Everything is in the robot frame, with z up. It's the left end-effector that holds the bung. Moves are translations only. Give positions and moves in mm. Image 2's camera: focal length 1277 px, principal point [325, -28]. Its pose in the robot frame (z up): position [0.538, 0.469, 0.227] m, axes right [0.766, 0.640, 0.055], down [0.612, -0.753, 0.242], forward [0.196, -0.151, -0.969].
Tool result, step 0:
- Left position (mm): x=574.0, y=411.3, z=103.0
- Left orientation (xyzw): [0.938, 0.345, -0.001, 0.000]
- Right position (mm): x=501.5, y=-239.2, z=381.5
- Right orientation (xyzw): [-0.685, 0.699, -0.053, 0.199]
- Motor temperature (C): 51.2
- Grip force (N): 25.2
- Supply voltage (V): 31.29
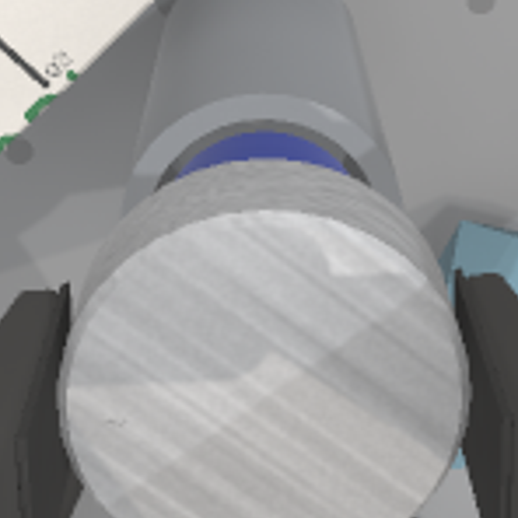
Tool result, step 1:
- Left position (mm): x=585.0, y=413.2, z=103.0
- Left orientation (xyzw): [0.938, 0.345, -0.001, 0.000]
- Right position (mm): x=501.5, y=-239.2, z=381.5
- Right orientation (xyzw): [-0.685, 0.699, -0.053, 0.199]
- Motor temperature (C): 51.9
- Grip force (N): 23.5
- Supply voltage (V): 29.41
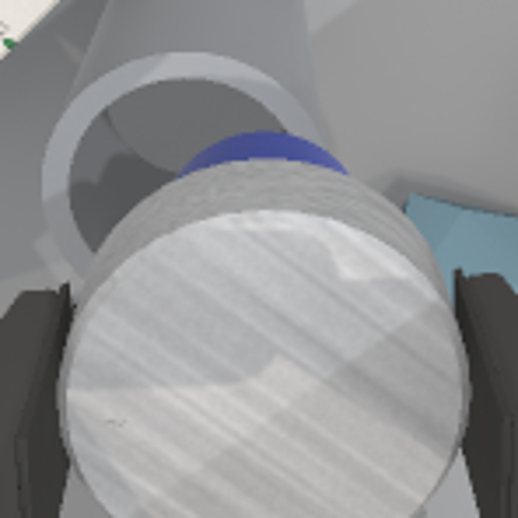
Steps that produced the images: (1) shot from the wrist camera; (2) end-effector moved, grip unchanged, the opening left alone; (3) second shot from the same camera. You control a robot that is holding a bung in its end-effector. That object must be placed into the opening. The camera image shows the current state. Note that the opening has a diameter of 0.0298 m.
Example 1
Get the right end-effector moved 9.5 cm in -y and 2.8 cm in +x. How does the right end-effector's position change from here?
x=28.0, y=-95.0, z=0.0
